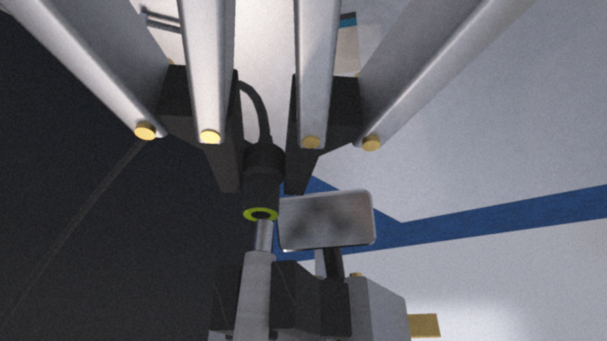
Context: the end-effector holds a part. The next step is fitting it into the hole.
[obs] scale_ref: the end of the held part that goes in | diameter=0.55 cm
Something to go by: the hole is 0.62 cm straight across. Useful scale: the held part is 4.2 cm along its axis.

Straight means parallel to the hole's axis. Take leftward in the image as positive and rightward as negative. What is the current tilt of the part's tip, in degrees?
-3.4°
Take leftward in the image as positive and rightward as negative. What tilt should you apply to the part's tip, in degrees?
3.4°
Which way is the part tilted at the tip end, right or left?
Right
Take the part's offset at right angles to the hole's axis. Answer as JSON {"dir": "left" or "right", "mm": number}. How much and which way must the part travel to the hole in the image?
{"dir": "left", "mm": 1.3}
